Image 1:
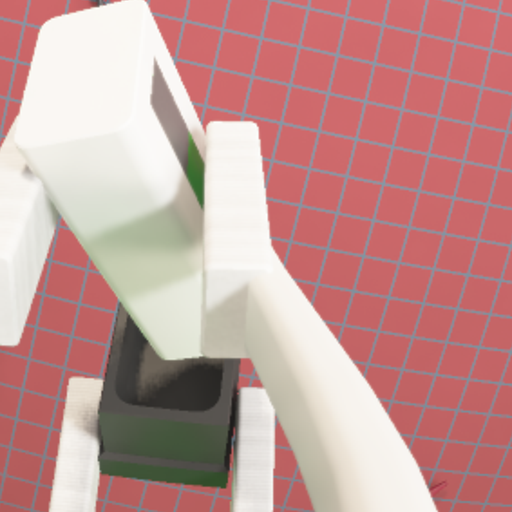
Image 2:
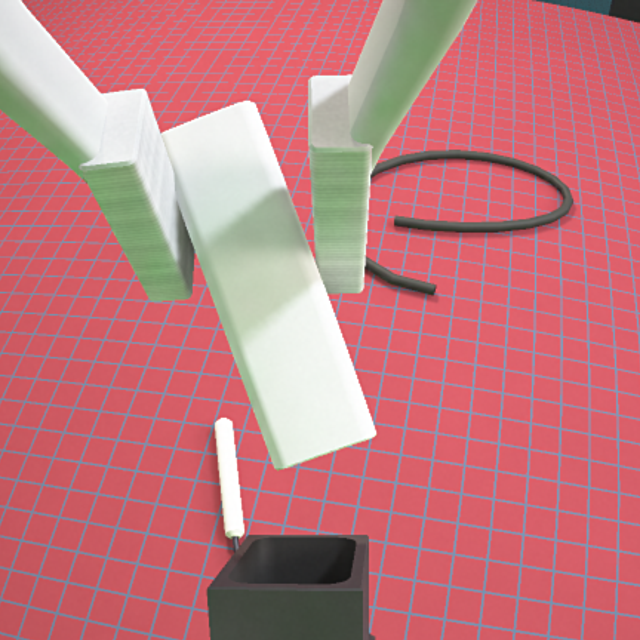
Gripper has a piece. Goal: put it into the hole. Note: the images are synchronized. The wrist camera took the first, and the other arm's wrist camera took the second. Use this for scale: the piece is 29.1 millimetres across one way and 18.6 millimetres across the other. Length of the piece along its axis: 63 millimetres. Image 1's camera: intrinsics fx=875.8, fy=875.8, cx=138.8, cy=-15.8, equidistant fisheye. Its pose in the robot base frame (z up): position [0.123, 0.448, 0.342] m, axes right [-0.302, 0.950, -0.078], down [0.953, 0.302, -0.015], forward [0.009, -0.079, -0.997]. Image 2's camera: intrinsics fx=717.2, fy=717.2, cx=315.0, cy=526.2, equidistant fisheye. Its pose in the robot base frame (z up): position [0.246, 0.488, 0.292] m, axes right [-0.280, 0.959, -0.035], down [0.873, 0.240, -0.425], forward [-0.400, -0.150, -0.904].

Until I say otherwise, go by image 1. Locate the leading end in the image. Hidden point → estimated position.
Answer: [205, 293]

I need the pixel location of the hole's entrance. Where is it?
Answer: [174, 342]

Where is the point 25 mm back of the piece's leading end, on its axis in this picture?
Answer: [164, 219]

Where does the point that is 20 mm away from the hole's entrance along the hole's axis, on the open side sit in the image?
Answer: [174, 294]

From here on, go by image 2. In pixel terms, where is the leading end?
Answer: [326, 445]

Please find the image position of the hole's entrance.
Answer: [297, 557]

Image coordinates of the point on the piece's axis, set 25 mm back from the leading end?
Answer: [281, 320]

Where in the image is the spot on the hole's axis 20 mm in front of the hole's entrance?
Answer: [294, 456]

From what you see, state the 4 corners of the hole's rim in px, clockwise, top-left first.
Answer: [256, 536], [357, 537], [349, 584], [223, 582]

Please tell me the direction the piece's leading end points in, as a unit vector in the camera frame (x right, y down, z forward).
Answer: [0.34, 0.92, 0.20]

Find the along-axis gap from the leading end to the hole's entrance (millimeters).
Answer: 22.2

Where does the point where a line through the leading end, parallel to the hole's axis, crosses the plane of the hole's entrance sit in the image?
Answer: [328, 558]

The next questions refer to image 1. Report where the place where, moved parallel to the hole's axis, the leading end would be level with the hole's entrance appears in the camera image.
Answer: [202, 346]

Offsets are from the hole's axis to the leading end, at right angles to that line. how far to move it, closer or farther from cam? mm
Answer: farther, 0.9 mm

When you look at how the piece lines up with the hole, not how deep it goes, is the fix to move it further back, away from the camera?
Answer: Yes

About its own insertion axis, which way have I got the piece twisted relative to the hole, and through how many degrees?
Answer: Counterclockwise, through 4 degrees.

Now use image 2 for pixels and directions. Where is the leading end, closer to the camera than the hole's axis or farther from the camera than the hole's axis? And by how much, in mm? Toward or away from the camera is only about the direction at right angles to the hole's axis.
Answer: 1.1 mm closer
